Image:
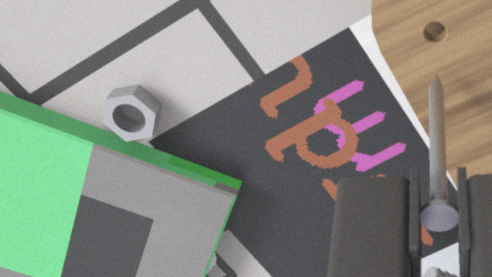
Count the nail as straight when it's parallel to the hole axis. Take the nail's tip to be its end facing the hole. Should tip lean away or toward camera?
away

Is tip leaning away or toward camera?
toward

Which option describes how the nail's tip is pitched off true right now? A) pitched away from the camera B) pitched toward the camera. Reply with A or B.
B

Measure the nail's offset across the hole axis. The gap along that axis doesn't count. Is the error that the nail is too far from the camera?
Yes

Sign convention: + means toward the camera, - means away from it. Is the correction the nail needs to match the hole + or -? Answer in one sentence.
The correction is +.
